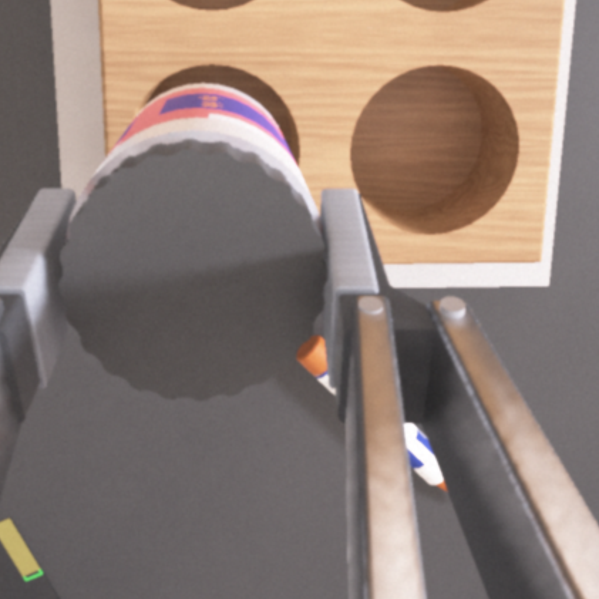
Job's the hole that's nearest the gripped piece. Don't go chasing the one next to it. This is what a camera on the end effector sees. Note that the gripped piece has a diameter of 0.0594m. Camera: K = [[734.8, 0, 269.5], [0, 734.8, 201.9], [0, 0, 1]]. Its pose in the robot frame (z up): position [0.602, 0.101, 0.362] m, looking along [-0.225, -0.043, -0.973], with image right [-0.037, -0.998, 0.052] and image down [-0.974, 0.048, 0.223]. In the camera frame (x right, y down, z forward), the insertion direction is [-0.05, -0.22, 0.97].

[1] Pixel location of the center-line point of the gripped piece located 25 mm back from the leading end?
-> (203, 183)

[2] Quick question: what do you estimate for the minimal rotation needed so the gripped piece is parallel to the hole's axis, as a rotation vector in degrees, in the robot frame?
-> [-1, 2, 0]

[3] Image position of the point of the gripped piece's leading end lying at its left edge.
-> (126, 168)

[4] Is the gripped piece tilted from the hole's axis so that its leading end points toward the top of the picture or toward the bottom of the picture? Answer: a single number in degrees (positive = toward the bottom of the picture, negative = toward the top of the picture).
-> -2

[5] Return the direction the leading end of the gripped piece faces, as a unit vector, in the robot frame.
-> [0.04, 0.01, -1.00]

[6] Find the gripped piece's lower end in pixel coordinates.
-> (204, 167)

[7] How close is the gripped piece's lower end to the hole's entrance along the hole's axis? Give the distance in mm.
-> Hard to tell when looking along the axis: probably 6 to 36 mm. A look from the side would settle it.

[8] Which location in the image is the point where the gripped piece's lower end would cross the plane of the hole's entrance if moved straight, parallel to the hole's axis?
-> (207, 153)

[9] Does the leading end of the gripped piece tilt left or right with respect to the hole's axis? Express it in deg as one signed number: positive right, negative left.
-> -1

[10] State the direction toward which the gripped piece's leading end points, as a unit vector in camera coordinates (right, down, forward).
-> [-0.07, -0.26, 0.96]

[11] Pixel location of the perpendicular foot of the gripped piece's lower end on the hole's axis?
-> (211, 166)

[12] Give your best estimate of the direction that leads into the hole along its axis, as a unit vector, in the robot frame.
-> [0.00, 0.00, -1.00]

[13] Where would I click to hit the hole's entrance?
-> (213, 152)
